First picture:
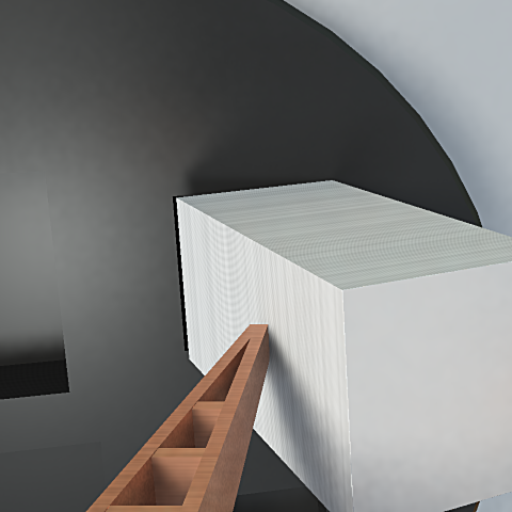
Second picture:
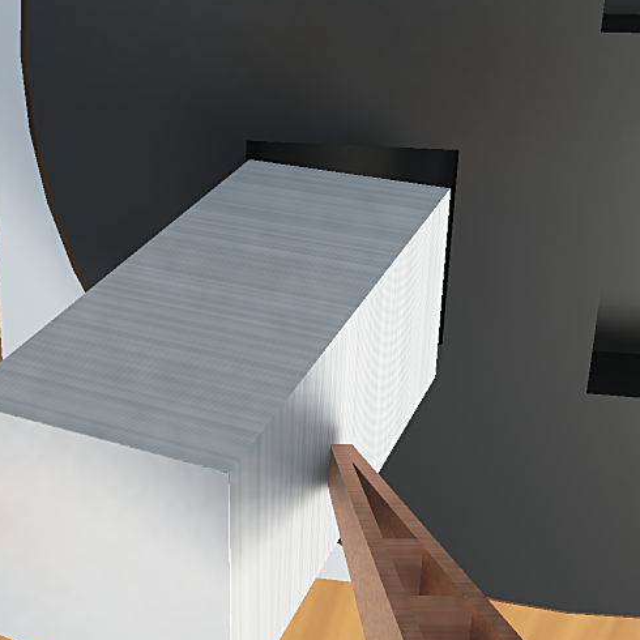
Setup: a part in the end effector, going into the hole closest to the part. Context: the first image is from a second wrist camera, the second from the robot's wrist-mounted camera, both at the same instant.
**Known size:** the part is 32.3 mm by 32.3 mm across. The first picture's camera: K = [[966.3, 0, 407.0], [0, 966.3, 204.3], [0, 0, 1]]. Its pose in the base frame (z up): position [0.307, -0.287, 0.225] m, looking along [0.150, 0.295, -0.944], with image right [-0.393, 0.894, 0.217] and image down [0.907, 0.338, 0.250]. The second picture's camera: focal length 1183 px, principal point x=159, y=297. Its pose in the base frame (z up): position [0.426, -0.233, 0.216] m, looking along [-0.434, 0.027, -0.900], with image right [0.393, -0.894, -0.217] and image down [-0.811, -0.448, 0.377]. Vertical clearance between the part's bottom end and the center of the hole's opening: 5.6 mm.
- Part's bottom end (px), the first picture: x=262, y=267
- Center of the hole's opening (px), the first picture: x=260, y=268
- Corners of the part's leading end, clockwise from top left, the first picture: x=176, y=197, x=332, y=180, x=339, y=330, x=189, y=358
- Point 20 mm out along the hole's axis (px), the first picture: x=268, y=301
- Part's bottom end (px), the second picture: x=342, y=268
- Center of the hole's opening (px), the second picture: x=345, y=244
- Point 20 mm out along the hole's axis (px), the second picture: x=335, y=289
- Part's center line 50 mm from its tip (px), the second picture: x=208, y=425
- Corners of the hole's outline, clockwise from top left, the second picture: x=246, y=140, x=459, y=149, x=442, y=345, x=243, y=329
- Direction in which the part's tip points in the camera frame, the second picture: [0.46, -0.42, 0.78]
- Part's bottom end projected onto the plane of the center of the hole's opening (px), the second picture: x=345, y=256
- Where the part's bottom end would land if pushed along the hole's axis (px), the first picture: x=260, y=259

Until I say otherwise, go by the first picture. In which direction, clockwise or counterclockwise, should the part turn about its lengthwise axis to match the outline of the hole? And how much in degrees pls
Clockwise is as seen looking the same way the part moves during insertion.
0°

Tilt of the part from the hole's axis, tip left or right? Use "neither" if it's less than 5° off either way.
Left

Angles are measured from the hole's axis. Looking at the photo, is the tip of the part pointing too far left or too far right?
It's pointing too far left.

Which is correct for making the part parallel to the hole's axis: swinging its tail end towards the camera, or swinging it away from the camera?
Away

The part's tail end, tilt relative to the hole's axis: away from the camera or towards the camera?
Towards

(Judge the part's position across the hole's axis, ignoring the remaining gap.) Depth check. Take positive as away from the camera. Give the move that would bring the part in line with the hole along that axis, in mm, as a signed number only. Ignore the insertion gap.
+2

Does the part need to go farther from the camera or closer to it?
Farther from the camera, by 2 mm.
